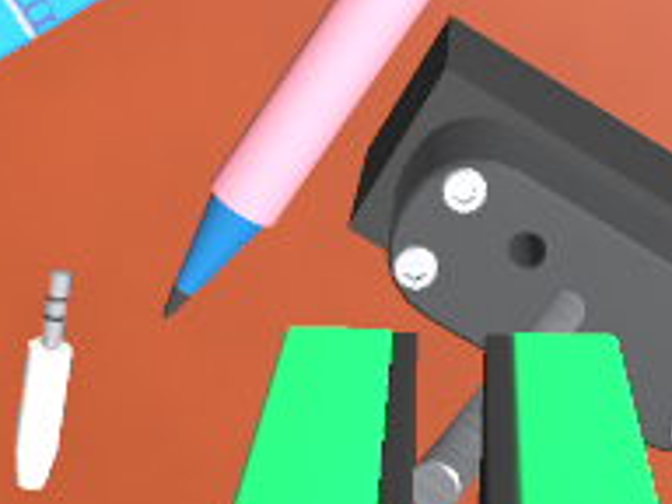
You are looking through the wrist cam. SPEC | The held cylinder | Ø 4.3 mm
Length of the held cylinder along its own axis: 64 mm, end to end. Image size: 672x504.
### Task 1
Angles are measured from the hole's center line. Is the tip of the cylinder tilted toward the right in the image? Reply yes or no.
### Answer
yes
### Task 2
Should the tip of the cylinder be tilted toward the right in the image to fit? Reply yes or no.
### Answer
no
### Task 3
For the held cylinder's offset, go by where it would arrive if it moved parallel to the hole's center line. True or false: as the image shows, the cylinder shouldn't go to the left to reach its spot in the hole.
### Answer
False
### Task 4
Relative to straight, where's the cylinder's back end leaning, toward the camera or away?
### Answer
It's leaning toward the camera.
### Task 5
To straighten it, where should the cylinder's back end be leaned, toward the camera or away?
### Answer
It should be leaned away from the camera.
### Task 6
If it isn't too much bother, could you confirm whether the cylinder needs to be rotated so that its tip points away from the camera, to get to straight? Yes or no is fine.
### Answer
No
